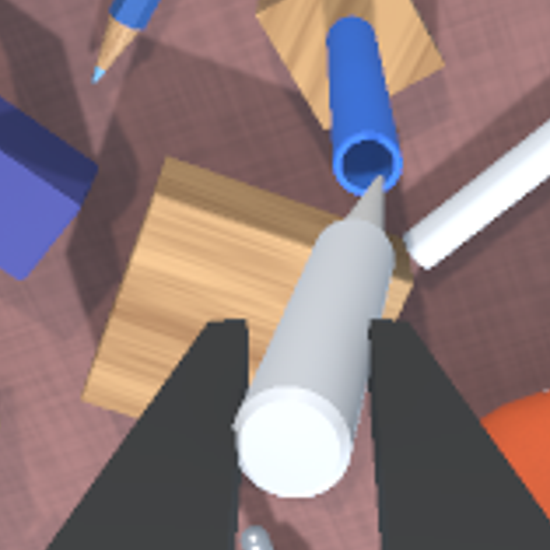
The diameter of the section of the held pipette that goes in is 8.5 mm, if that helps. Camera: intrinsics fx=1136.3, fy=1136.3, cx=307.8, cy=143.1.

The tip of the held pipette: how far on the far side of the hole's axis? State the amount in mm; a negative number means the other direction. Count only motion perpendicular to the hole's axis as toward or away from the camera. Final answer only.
3.2
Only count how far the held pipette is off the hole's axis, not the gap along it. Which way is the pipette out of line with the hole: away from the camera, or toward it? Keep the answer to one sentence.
It is out of line away from the camera.
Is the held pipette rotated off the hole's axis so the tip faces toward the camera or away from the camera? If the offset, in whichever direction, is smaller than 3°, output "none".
Away
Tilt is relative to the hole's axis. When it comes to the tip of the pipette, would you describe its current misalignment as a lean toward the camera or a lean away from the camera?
Away
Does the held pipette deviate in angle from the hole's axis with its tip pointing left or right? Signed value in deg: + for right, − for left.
7
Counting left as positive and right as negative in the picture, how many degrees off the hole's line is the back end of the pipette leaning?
7°
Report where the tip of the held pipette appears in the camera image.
(379, 179)
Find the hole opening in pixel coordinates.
(367, 164)
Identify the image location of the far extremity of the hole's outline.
(371, 189)
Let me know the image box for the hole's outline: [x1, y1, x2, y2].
[341, 140, 394, 189]
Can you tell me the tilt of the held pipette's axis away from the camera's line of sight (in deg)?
15°
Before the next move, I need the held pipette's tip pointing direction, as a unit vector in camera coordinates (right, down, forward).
[0.15, -0.22, 0.96]
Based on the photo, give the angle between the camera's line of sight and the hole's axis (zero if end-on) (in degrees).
22°
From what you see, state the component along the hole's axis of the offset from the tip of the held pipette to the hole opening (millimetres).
0.3 mm
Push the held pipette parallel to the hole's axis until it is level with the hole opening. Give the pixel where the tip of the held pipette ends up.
(379, 179)
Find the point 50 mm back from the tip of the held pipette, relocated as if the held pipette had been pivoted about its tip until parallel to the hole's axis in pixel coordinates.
(400, 313)
